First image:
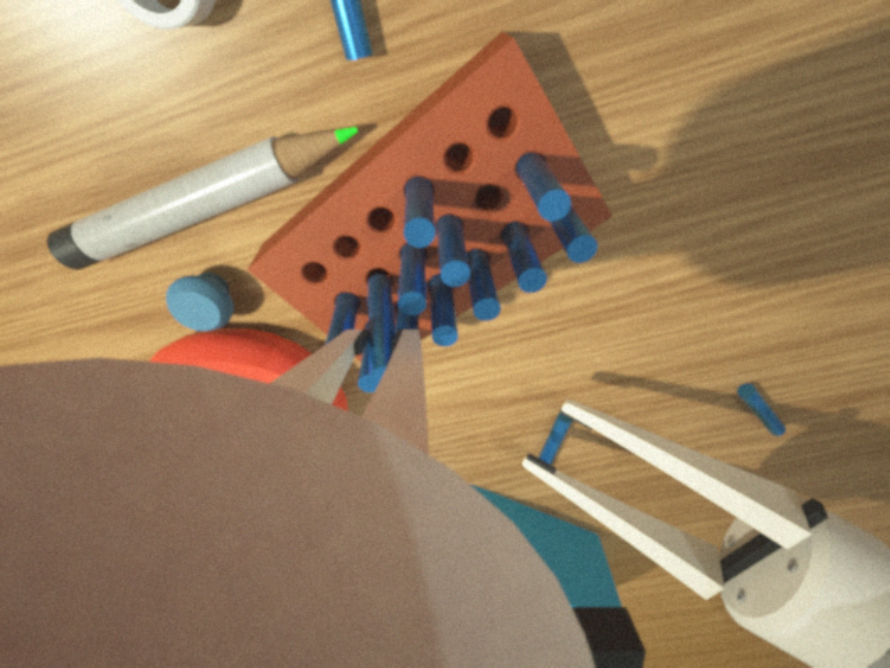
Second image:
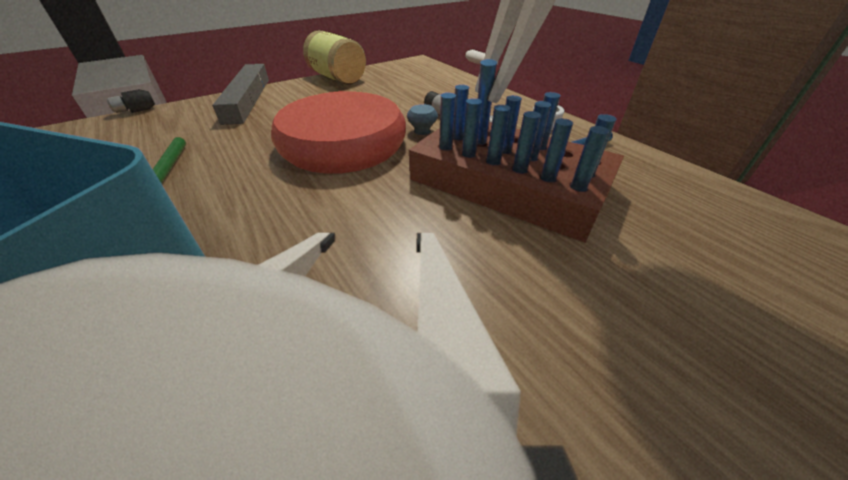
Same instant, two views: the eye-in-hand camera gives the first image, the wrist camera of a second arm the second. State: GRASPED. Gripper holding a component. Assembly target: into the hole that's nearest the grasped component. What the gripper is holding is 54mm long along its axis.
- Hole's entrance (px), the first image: (379,279)
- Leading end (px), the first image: (379,284)
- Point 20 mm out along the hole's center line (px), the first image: (375,305)
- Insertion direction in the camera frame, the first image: [-0.05, -0.62, 0.78]
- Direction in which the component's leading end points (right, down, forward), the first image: [-0.14, -0.66, 0.74]
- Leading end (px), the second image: (480,140)
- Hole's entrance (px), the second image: (481,143)
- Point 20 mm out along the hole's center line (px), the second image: (484,116)
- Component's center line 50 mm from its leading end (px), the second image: (487,69)
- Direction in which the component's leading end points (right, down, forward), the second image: [0.03, 0.67, 0.75]
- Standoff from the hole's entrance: 2 mm
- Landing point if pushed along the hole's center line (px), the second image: (480,143)
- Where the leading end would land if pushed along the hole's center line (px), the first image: (380,281)
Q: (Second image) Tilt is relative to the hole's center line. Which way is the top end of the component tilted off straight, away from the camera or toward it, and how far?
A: Toward the camera, 6 degrees
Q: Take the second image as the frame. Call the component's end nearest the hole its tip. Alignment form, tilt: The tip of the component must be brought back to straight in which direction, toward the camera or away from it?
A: The tip must be brought back 6° toward the camera.
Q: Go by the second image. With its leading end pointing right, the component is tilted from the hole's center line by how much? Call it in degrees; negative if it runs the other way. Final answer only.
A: 1
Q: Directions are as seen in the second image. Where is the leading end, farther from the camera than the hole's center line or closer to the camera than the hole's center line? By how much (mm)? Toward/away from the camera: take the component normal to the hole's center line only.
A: Closer, 1 mm
